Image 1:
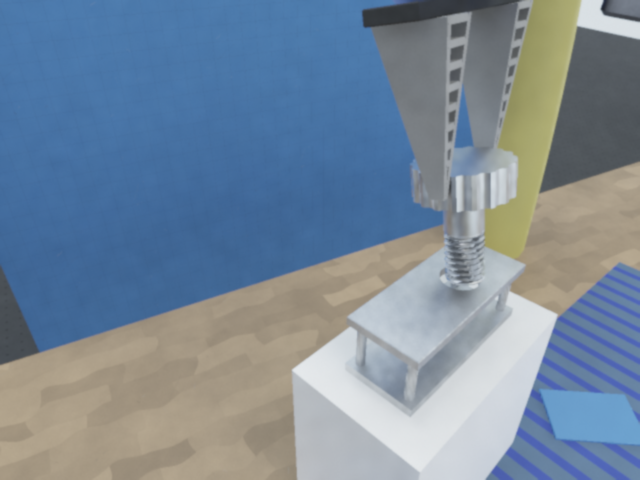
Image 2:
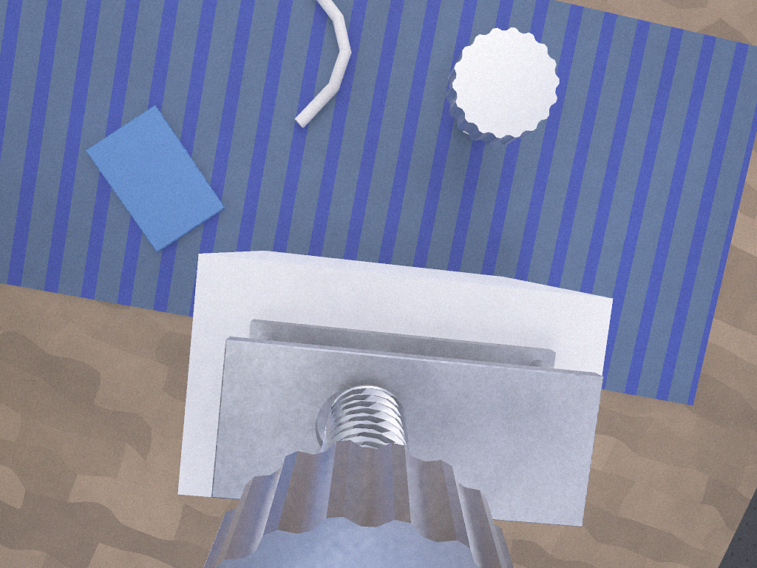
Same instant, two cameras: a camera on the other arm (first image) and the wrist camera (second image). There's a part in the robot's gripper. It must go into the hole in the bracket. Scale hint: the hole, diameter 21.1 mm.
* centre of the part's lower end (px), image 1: (465, 277)
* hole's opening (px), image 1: (459, 277)
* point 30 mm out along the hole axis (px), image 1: (469, 229)
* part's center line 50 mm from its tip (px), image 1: (462, 184)
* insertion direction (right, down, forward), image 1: [0.00, 0.83, 0.56]
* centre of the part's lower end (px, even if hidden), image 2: (366, 418)
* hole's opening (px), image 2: (356, 427)
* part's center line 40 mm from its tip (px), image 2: (362, 540)
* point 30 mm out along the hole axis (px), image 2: (357, 480)
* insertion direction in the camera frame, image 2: [-0.05, -0.07, 1.00]
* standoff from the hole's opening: 3.6 mm
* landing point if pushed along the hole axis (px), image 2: (366, 413)
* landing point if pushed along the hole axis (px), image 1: (463, 282)

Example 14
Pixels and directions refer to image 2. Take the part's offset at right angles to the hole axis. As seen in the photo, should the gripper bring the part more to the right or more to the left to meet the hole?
It should bring it more to the left.

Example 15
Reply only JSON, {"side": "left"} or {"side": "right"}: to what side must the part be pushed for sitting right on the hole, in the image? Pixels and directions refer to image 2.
{"side": "left"}

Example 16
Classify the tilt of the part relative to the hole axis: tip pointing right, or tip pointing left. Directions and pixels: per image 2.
right

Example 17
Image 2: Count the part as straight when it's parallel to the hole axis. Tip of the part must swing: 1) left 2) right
1

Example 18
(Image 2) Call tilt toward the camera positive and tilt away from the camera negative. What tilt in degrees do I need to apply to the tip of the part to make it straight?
-12.2°

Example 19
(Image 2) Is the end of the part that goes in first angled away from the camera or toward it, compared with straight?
toward

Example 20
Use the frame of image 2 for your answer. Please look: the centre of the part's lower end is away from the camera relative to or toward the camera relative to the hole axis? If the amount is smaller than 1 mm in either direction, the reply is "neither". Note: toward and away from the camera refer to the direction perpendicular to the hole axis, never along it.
toward
